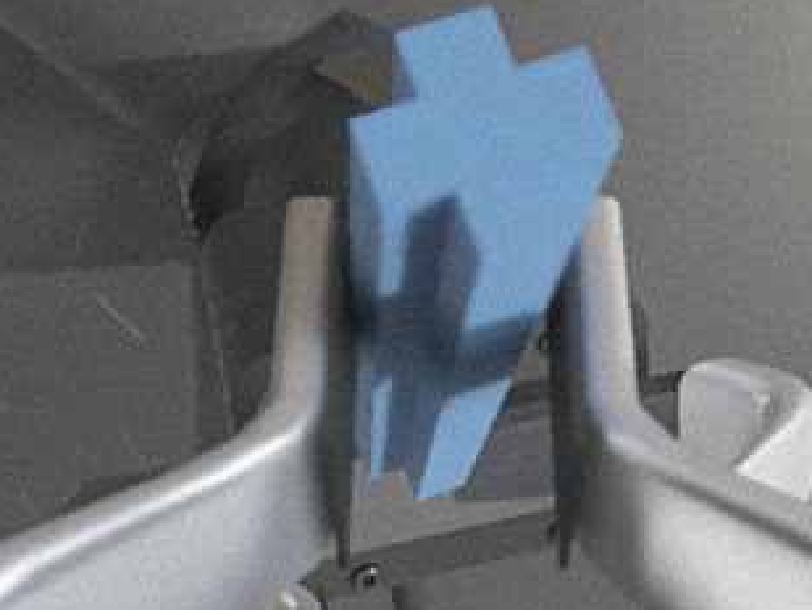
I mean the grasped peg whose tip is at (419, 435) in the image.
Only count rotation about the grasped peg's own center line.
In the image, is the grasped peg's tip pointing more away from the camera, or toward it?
away

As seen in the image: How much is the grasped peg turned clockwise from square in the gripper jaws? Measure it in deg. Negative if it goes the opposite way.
-20

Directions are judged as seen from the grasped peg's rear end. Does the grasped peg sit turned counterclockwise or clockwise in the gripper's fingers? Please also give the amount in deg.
counterclockwise, 20°

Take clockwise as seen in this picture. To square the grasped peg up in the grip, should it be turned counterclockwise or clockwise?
clockwise

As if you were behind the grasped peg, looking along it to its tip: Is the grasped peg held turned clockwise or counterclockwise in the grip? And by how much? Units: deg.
counterclockwise, 20°
